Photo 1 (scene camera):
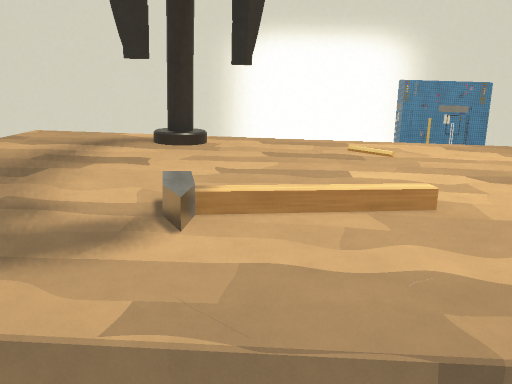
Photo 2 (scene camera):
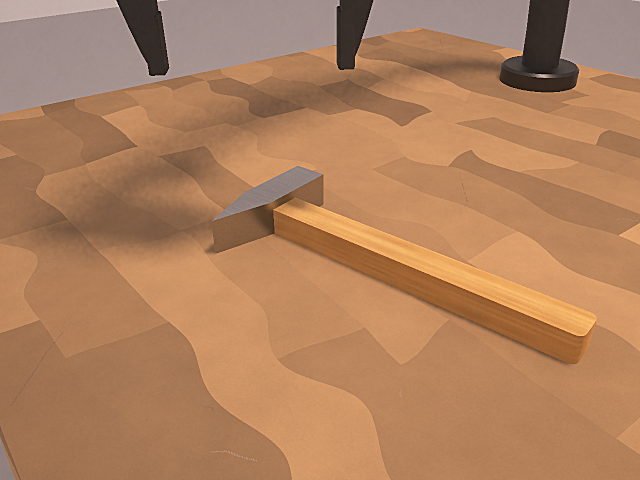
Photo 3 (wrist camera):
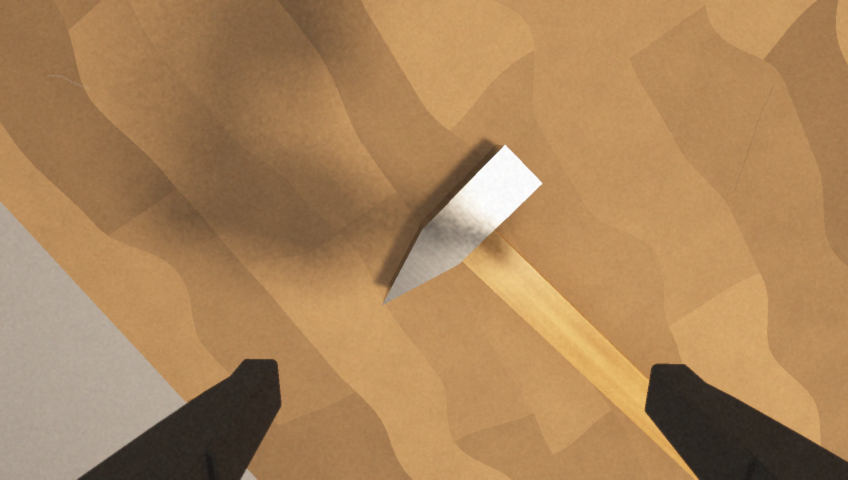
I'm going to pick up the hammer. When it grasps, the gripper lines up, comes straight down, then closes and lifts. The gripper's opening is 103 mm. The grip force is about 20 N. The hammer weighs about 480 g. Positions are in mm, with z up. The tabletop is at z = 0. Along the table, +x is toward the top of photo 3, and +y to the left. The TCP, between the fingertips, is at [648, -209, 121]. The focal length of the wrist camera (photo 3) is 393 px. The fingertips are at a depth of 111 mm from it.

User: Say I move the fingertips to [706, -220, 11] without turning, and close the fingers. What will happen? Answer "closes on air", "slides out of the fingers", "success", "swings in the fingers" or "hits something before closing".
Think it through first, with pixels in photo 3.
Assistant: Open fingertips: [368, 157] and [568, 158]
Their height above the table: 11 mm
Way in: clear.
The fingers overlap it by 15 mm from their tips.
They meet a corner or a slope.
That's too steep for friction to hold.
Answer: slides out of the fingers
